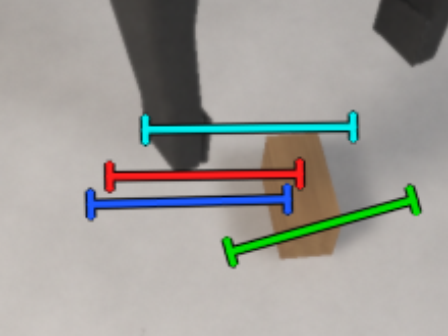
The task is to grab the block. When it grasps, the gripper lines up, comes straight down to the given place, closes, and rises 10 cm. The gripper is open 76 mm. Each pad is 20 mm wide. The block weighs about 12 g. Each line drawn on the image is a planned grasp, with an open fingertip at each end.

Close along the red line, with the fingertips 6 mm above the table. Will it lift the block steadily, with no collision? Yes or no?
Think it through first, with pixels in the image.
Open fingertips: (109, 176) and (299, 173)
Way in: a finger hits the block at (304, 132).
Answer: No
